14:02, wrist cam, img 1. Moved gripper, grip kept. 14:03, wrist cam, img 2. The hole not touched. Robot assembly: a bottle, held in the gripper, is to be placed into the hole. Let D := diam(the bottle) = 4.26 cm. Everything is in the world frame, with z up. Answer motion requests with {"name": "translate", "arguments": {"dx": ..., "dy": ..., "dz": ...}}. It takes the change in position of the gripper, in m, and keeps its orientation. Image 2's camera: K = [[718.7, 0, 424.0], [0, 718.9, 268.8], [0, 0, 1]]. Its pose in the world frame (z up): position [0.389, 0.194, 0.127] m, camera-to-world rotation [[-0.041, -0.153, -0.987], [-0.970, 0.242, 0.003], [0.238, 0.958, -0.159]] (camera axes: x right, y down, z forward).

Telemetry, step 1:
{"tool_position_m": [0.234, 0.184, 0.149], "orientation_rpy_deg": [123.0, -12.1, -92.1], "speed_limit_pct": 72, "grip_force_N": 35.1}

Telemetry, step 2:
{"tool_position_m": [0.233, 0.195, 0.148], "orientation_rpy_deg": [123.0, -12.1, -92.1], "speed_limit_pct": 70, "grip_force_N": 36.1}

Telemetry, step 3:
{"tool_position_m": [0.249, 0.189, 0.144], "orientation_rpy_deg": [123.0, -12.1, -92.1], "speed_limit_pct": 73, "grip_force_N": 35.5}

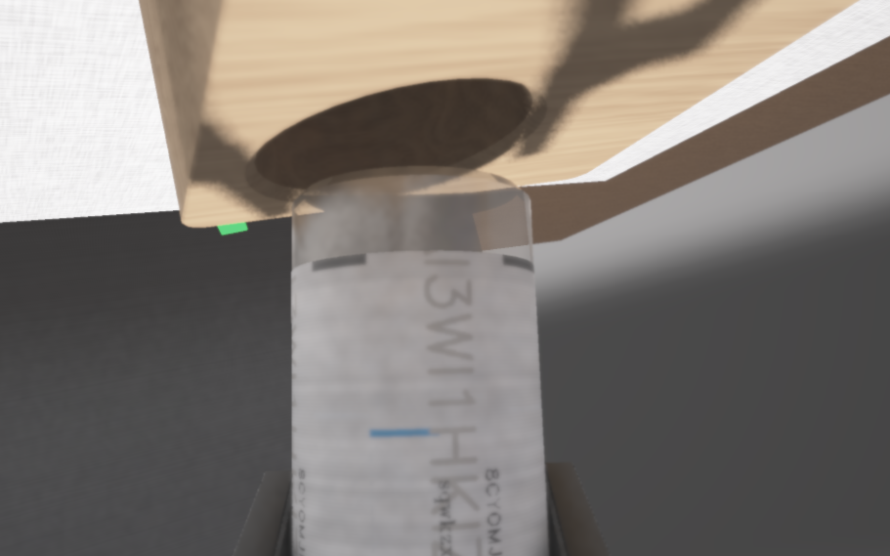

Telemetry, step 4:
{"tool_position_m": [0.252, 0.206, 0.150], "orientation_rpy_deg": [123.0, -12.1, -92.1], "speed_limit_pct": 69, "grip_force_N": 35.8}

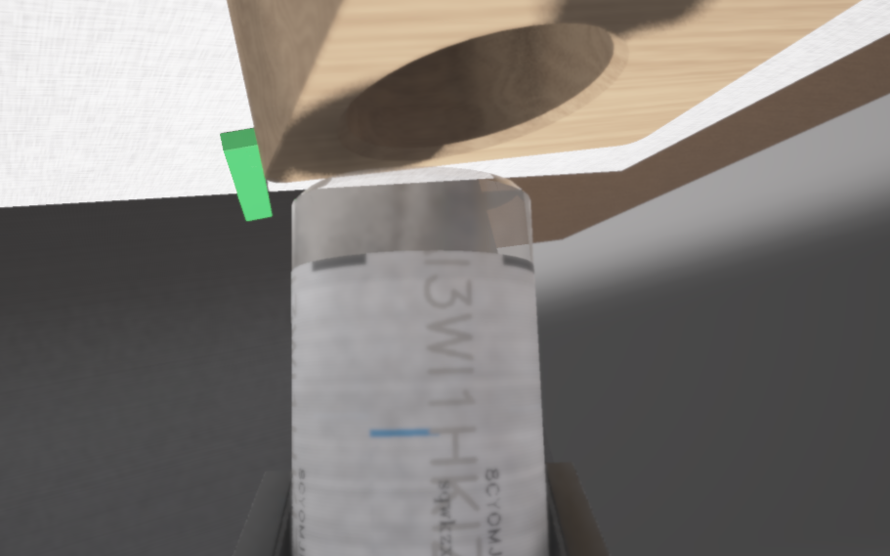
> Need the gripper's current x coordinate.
0.252

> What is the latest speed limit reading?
69%

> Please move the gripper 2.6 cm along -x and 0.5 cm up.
{"name": "translate", "arguments": {"dx": -0.026, "dy": 0.000, "dz": 0.005}}
